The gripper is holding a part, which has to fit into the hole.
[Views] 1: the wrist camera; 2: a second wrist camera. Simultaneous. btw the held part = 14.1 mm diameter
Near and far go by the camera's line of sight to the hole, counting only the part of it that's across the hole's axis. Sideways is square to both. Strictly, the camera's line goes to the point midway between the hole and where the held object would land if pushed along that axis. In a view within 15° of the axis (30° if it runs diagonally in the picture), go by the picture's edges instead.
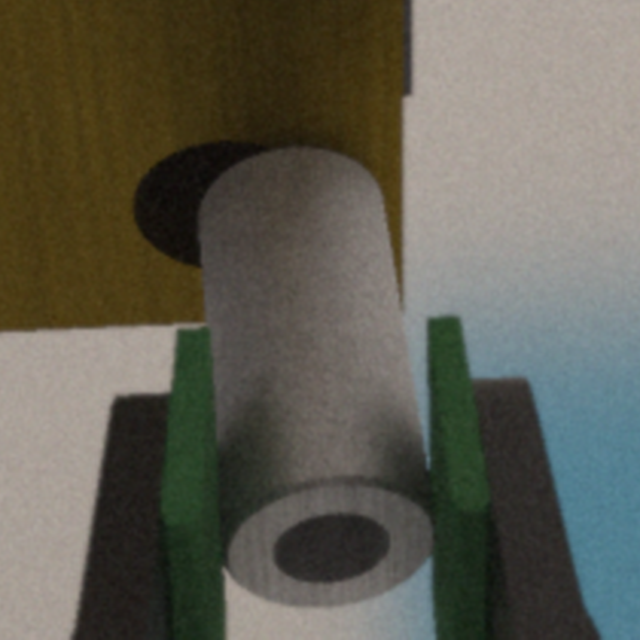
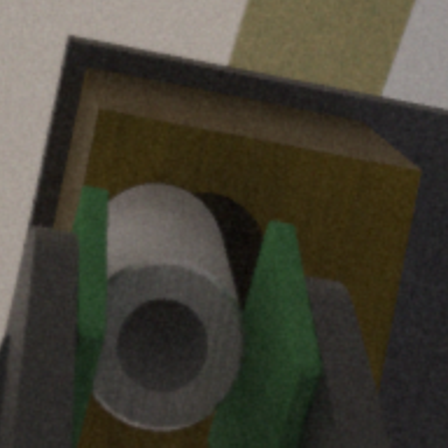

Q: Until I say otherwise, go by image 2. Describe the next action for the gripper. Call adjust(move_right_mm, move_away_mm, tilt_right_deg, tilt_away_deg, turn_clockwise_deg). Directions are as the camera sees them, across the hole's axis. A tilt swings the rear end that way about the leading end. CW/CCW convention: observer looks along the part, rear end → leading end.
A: adjust(4.0, 2.8, 3, 2, 0)
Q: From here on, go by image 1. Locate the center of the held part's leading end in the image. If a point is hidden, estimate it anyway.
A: (291, 213)
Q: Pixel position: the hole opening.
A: (227, 207)
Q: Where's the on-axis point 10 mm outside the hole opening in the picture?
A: (226, 313)
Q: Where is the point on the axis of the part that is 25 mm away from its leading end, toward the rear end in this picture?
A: (325, 502)
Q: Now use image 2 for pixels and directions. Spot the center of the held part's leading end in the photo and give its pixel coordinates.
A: (154, 253)
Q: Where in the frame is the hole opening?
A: (199, 262)
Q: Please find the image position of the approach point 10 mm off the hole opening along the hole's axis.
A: (212, 292)
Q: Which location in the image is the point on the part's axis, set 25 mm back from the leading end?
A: (161, 332)
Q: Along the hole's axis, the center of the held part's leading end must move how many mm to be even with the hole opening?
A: 0.7 mm
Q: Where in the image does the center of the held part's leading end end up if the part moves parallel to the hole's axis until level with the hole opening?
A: (154, 252)
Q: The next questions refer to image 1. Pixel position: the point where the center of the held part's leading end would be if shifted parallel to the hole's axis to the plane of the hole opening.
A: (291, 207)
